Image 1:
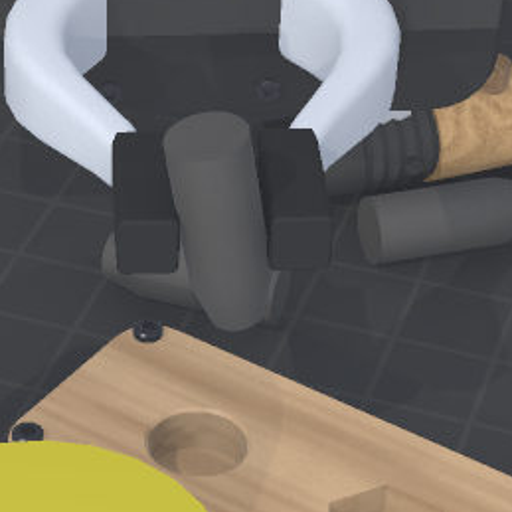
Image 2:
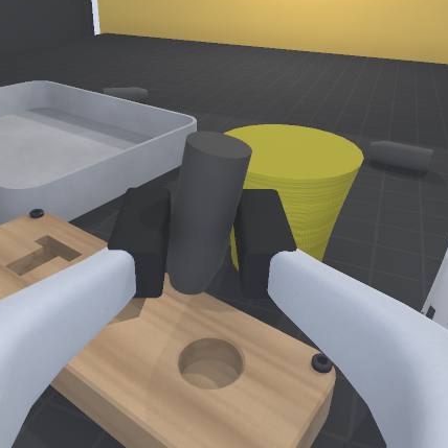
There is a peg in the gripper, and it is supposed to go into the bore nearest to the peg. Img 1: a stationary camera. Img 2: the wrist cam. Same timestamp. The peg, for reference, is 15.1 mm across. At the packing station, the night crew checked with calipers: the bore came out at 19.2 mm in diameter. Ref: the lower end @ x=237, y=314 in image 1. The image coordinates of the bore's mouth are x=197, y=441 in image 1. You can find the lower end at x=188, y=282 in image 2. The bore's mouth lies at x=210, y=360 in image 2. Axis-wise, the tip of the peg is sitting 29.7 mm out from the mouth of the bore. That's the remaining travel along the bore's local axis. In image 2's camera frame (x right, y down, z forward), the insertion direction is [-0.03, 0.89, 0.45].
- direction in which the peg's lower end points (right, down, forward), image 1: [0.19, 0.75, 0.63]
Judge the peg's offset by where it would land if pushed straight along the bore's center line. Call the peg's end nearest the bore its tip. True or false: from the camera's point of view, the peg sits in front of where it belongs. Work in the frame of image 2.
True
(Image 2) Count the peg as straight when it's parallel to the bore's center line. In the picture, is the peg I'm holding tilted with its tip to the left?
Yes
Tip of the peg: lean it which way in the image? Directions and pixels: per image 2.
Right
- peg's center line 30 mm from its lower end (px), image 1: x=214, y=181
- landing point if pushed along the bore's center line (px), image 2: x=188, y=363
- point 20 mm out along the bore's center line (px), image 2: x=212, y=307
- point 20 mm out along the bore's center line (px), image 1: x=200, y=360
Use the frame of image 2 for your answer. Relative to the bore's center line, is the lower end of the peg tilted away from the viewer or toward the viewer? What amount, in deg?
0 deg
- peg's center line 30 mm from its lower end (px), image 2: x=211, y=181
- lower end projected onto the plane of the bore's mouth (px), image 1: x=230, y=435
